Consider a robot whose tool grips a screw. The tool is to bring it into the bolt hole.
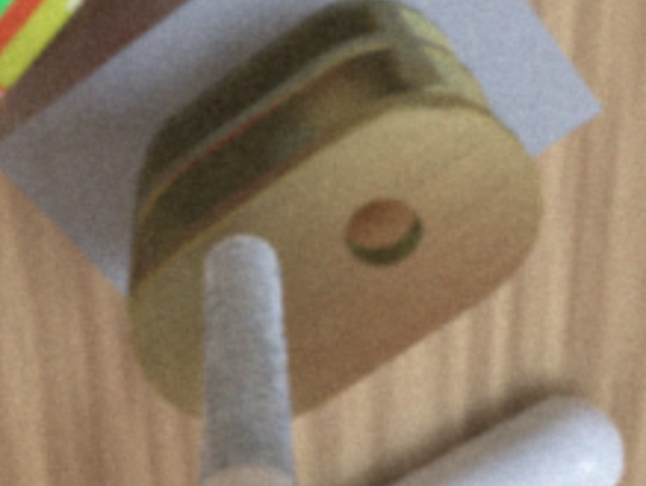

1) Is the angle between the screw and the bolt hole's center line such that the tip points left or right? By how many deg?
4 degrees right
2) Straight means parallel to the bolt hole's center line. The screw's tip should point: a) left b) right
a
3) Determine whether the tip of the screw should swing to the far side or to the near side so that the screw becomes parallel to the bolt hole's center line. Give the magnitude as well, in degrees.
4 degrees to the far side
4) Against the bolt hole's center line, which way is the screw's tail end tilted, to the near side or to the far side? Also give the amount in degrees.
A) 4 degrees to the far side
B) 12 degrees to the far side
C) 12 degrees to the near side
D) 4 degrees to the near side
A
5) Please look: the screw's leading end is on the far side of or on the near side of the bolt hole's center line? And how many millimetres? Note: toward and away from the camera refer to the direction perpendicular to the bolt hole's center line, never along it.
6.2 mm to the near side
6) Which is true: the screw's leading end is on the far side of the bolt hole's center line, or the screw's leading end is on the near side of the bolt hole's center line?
near side
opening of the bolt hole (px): (383, 232)
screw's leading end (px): (241, 263)
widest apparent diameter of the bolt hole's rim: 78 px
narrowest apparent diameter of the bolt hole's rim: 66 px
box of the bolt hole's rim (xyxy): [344, 198, 422, 266]
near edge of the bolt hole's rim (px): (376, 199)
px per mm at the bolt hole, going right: 8.5
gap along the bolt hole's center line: 8.6 mm
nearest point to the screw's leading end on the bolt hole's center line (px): (399, 276)
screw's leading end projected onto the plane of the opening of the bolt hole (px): (237, 220)
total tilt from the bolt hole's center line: 5 degrees
